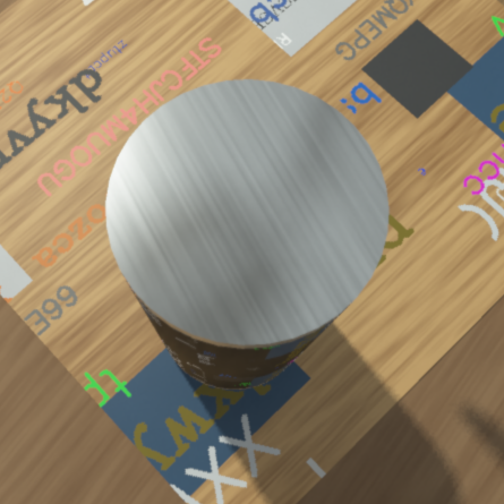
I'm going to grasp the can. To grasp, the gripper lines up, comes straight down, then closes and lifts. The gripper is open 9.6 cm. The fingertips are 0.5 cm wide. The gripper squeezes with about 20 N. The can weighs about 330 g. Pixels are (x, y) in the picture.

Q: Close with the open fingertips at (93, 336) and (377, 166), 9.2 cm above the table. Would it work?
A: Yes
